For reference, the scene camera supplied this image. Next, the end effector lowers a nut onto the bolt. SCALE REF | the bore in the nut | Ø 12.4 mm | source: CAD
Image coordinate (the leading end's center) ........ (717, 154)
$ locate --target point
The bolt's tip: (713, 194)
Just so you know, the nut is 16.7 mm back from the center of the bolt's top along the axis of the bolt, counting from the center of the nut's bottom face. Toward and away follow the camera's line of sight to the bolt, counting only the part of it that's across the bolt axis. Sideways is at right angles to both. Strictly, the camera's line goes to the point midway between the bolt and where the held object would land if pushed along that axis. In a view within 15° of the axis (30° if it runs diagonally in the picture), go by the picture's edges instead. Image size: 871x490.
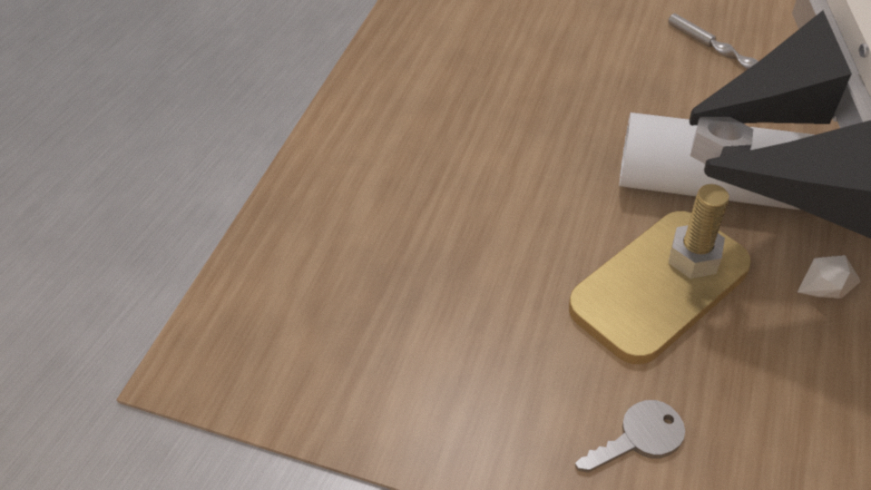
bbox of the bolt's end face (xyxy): [698, 183, 729, 205]
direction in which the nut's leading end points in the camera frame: [-0.06, 0.77, 0.63]
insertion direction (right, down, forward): [0.03, 0.64, 0.76]
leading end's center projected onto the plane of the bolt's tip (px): (708, 186)
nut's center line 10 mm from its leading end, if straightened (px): (723, 134)
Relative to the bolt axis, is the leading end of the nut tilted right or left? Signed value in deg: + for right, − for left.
-0.8
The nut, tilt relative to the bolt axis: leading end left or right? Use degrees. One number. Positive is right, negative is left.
-0.8
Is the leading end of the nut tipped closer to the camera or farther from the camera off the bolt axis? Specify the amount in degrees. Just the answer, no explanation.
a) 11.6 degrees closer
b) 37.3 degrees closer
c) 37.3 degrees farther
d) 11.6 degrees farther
a
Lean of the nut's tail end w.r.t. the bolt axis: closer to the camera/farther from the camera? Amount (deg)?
11.6 degrees farther
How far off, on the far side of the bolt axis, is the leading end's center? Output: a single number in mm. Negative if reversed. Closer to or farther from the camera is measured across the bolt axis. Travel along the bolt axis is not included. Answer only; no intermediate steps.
+3
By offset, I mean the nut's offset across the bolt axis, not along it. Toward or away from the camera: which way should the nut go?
Toward the camera
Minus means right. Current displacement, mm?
3 mm
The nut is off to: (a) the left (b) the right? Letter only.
a
